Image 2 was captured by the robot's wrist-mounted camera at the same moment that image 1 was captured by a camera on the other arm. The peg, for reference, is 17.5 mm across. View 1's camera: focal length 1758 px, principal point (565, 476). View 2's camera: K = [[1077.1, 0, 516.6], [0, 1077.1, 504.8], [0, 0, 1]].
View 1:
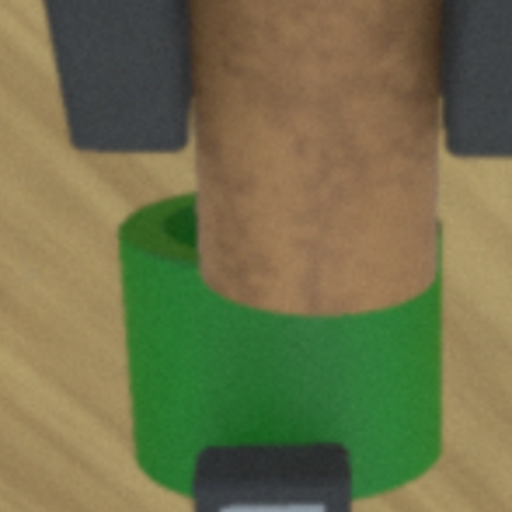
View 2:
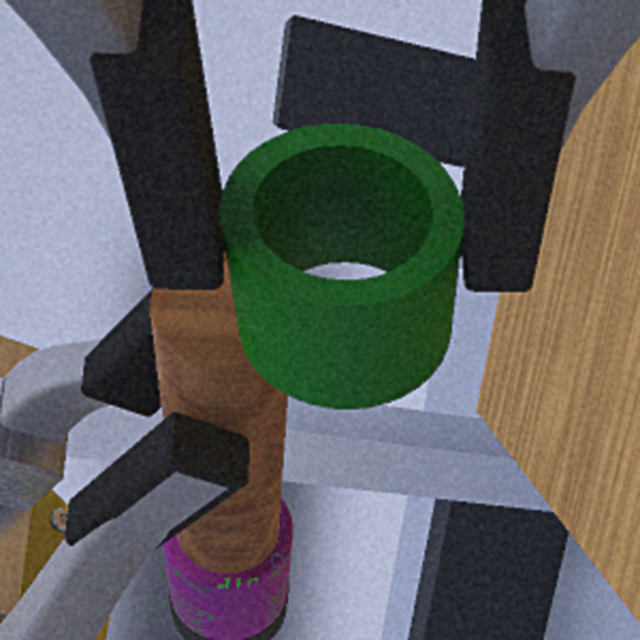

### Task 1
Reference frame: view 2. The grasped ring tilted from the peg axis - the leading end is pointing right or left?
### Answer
Right
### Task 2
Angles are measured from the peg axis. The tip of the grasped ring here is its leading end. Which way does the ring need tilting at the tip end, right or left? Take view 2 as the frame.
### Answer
Left
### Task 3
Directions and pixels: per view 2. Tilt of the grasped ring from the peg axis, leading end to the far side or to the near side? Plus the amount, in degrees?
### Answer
Near side, 1 degree
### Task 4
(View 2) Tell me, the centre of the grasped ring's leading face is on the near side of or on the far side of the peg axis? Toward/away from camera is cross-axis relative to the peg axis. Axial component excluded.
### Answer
Near side
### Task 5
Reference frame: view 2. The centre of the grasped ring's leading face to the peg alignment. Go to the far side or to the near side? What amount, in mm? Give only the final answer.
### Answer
Far side, 2.4 mm
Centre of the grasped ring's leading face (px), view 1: (282, 222)
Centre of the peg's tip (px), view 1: (319, 267)
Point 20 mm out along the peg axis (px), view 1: (321, 499)
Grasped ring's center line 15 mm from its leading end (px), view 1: (288, 392)
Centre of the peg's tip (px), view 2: (223, 306)
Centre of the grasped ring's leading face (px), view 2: (346, 322)
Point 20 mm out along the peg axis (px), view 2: (220, 194)
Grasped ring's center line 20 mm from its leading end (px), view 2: (344, 209)
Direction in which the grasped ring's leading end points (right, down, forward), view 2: [-0.12, 0.47, 0.87]
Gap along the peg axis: 2.3 mm
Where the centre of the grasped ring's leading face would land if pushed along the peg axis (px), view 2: (345, 333)
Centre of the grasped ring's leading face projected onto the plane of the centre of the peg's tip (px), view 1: (281, 196)
